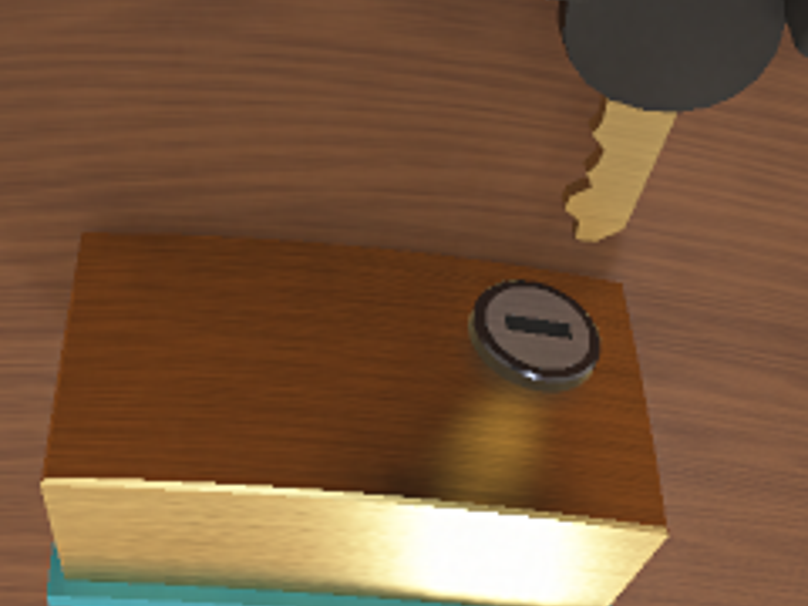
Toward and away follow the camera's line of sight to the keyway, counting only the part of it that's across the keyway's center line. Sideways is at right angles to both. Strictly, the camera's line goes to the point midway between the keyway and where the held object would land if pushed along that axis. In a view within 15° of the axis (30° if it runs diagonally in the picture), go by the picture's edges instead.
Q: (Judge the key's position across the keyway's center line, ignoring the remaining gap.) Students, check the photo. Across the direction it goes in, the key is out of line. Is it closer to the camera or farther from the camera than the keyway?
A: Farther

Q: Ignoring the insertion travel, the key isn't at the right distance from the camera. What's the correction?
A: Bring it closer to the camera.
